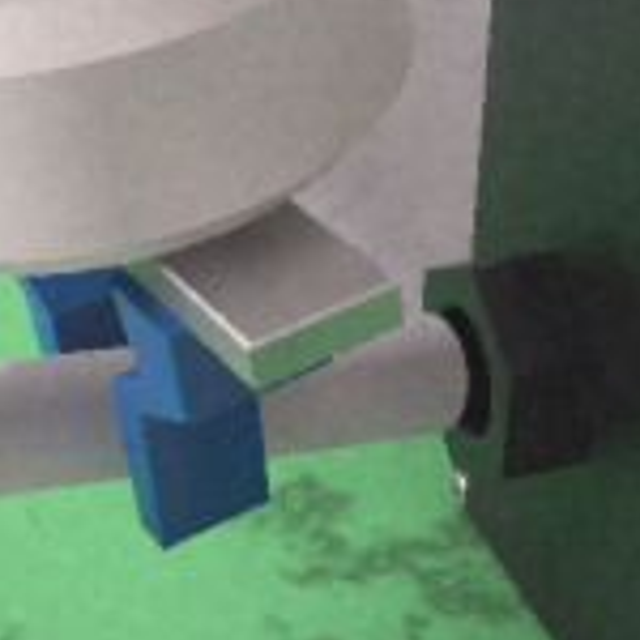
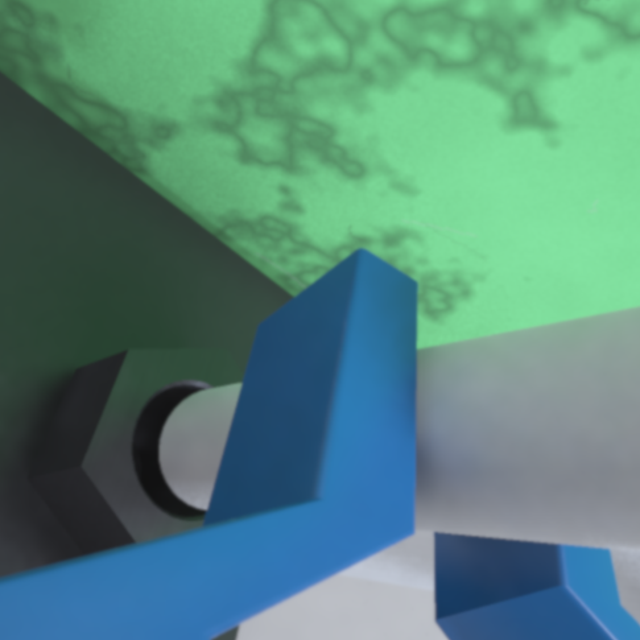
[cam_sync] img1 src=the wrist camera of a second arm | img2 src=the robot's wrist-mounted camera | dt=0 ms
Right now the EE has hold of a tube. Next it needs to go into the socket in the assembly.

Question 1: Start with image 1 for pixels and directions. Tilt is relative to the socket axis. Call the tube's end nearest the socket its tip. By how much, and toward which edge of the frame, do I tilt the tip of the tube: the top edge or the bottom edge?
3.0° toward the top edge
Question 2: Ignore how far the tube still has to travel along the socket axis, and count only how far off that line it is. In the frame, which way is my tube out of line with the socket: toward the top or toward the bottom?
top
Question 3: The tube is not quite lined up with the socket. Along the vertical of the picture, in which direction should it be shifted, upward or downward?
Downward
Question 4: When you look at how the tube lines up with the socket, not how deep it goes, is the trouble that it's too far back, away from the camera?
Yes
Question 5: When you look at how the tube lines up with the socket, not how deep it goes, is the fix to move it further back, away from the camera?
No
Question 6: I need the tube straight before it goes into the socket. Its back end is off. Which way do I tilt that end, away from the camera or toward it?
Away from the camera.
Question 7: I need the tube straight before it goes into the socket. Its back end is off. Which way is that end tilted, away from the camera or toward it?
Toward the camera.
